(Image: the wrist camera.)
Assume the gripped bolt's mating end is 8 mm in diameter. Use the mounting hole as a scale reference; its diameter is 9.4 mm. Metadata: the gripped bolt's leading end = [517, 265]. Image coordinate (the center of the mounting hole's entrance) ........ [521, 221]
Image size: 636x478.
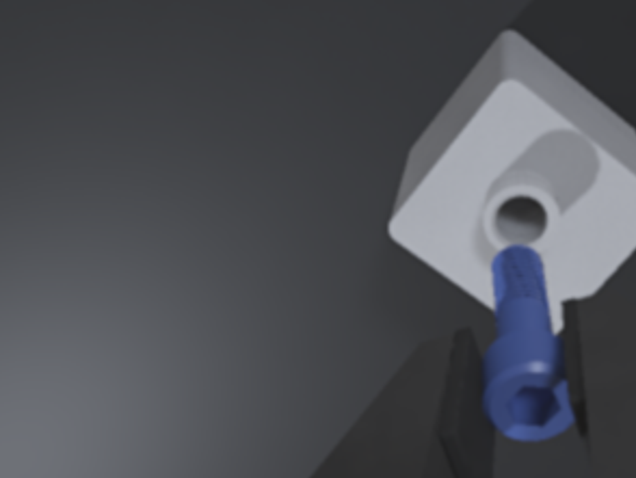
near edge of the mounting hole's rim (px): [520, 196]
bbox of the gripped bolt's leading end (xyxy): [491, 243, 542, 287]
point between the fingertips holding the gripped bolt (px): [528, 352]
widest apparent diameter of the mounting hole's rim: 53 px
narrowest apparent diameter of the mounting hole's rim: 50 px
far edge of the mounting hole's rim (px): [522, 246]
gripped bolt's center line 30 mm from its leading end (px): [531, 388]
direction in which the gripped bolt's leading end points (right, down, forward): [-0.06, -0.57, 0.82]
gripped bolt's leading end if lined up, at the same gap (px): [524, 286]
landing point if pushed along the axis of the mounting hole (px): [515, 203]

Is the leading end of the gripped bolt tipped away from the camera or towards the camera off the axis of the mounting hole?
towards

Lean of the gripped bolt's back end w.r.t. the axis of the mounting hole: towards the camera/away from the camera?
away

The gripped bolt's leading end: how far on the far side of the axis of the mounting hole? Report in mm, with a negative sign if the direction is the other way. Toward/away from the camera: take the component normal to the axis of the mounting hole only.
-3.5

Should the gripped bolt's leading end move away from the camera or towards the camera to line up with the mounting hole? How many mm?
away, 3.5 mm

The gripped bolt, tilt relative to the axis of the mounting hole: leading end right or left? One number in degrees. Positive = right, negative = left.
-2

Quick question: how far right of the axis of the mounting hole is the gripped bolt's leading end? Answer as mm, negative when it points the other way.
-1.0

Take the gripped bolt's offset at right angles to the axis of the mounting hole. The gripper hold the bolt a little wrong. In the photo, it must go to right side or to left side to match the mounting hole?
Right side
